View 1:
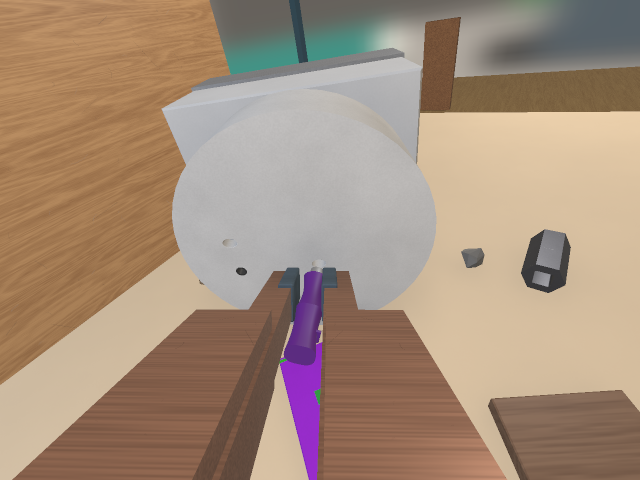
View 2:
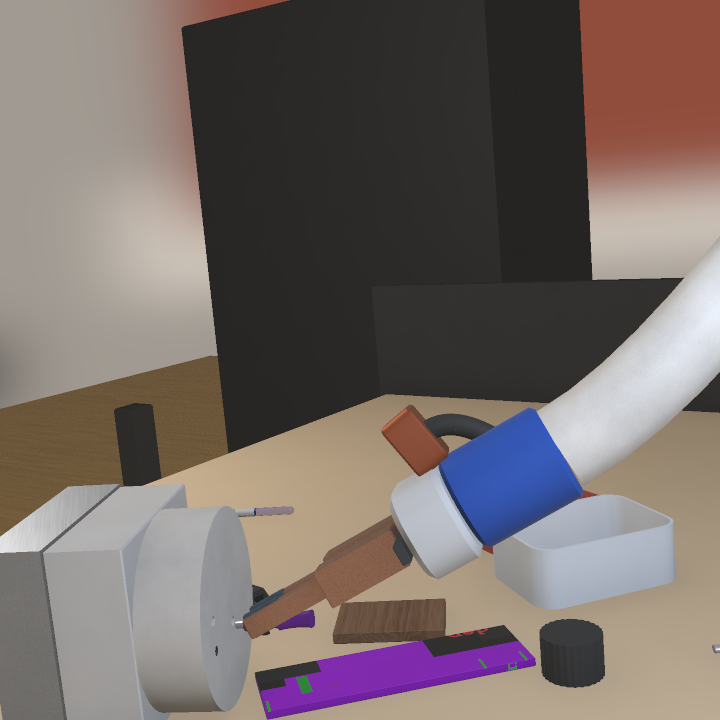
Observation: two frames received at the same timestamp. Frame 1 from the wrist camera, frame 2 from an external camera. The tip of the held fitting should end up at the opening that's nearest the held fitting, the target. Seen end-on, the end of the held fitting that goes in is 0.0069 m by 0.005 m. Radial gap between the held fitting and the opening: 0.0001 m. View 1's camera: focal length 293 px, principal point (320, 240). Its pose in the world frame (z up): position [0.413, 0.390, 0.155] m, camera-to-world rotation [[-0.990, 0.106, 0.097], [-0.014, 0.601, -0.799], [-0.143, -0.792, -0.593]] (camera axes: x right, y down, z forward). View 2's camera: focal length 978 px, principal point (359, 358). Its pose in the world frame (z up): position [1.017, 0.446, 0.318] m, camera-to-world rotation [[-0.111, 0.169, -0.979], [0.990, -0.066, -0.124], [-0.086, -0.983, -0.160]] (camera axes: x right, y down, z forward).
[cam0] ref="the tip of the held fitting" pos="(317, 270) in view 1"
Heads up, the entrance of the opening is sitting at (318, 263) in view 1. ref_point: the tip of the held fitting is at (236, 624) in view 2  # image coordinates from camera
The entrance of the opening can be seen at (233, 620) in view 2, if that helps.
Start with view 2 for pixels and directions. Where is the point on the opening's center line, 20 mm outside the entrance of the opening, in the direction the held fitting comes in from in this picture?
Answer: (262, 619)

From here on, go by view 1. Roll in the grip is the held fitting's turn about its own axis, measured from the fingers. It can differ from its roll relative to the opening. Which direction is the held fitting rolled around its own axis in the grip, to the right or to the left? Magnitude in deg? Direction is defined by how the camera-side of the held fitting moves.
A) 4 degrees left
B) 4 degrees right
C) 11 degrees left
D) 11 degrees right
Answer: D

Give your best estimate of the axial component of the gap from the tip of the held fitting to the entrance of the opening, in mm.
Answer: 2.6 mm

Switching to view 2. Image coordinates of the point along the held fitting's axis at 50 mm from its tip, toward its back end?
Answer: (309, 618)

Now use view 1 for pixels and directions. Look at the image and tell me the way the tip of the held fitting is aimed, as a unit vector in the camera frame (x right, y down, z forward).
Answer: [0.12, -0.53, 0.84]

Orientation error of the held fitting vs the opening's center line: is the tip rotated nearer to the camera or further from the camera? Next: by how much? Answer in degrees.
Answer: further, 4 degrees

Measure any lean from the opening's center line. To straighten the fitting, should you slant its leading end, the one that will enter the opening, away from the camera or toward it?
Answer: toward

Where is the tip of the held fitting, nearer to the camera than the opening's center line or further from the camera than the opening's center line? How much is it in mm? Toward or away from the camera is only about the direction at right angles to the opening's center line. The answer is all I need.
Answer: further, 2.4 mm

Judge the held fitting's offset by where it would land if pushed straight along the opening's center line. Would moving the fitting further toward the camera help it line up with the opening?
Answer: Yes

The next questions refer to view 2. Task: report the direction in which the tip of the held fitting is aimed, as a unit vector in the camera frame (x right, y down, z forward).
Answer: [-0.96, 0.14, 0.23]

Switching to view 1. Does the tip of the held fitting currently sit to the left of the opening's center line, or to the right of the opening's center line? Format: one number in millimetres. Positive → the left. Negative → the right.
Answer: 0.7

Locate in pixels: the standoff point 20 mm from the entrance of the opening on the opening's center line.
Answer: (318, 291)

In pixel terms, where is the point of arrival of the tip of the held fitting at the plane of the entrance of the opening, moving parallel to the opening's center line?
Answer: (317, 267)

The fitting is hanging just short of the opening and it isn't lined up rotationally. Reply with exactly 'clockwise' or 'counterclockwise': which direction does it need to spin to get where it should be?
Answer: counterclockwise

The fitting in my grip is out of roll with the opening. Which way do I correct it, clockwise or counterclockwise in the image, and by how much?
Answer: Counterclockwise, by 18°.

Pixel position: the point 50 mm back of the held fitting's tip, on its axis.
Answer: (300, 351)

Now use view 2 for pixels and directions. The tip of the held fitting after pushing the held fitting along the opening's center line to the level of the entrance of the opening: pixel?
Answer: (232, 624)
